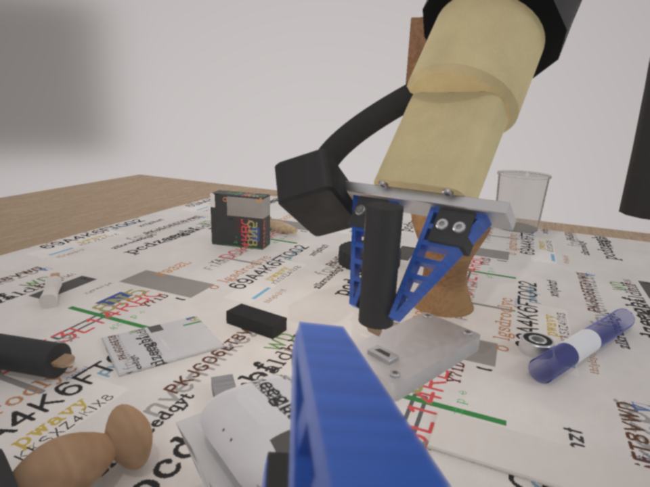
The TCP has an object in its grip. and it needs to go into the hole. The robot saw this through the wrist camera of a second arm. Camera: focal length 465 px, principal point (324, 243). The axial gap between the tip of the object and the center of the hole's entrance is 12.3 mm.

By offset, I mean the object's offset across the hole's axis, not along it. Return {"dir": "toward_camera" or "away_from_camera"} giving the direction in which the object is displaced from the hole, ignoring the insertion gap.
{"dir": "toward_camera"}

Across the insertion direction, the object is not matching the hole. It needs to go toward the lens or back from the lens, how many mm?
Back from the lens, 5.2 mm.

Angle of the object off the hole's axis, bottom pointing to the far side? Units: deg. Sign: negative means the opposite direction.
0
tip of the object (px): (374, 333)
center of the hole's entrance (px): (383, 352)
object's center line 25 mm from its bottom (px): (378, 283)
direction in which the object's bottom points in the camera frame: [-0.04, 0.96, 0.29]
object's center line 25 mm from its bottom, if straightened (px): (378, 283)
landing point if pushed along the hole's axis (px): (373, 356)
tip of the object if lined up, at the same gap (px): (385, 329)
